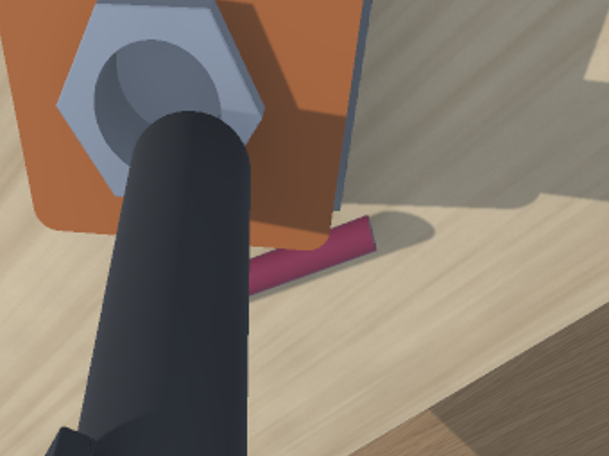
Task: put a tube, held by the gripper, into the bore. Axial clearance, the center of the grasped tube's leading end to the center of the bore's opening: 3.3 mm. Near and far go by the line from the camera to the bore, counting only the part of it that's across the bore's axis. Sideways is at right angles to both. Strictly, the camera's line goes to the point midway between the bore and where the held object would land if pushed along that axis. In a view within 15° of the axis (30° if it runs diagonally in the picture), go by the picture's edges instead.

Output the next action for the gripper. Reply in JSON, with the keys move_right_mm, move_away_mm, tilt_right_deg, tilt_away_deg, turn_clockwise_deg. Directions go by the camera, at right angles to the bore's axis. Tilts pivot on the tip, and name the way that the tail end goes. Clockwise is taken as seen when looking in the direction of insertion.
{"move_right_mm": -13.5, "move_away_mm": -9.1, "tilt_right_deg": -6, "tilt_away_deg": 1, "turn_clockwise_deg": 0}
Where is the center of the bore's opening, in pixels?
(157, 113)
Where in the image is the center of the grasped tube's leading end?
(190, 173)
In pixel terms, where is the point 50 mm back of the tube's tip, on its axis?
(178, 288)
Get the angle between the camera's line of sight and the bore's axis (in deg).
26 degrees
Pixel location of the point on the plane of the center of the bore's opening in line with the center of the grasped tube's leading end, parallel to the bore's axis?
(192, 167)
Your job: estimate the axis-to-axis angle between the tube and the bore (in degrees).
6 degrees
